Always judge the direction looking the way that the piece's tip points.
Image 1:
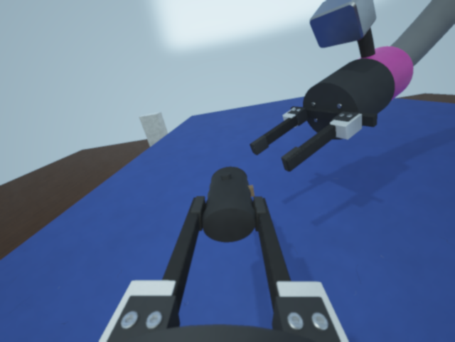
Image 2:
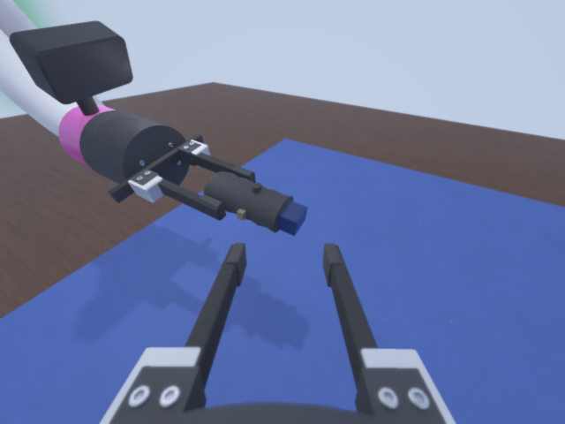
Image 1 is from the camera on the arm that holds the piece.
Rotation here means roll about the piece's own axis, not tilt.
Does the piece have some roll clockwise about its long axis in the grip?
No
